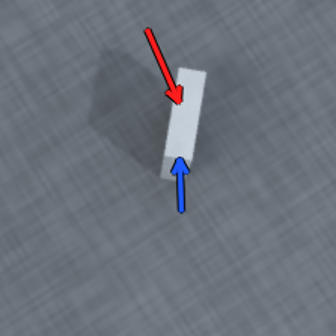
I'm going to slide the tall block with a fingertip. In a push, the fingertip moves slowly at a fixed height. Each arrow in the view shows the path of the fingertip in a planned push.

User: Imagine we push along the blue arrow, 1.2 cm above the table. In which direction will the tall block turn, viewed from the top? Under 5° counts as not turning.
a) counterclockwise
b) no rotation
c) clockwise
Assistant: b
